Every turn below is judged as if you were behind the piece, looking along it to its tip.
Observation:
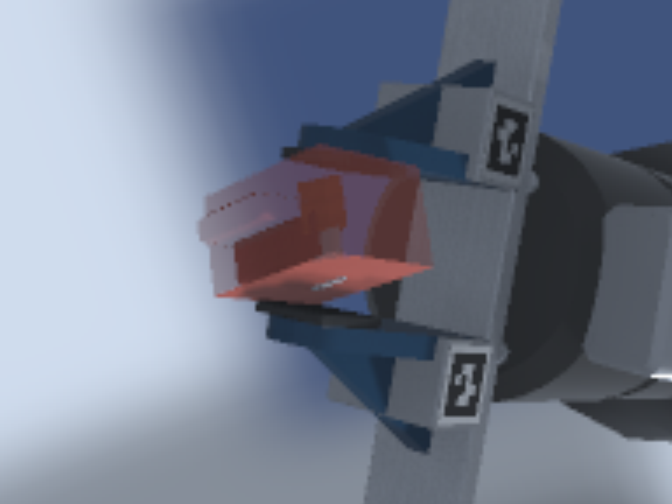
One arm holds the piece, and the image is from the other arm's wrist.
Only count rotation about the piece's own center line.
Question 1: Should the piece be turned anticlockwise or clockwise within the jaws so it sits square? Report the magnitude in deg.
anticlockwise, 23 degrees
